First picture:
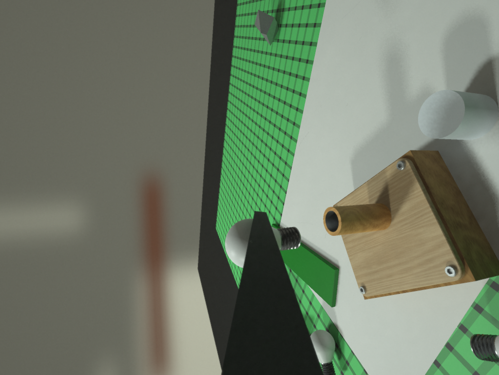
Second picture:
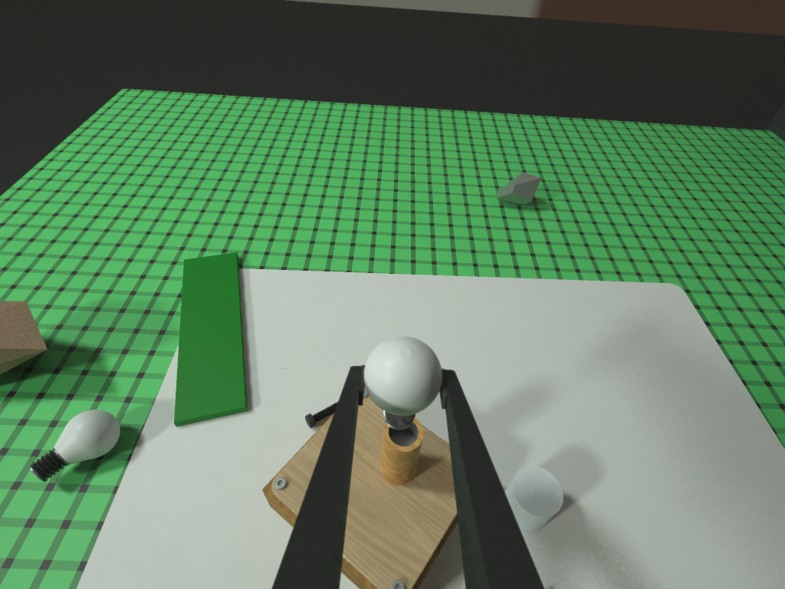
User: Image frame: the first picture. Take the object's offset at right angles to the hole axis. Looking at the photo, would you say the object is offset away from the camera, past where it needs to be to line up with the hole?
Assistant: No

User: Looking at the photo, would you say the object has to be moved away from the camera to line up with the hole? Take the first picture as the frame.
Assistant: Yes

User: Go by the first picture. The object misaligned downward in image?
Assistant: Yes

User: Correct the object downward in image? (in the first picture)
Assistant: No
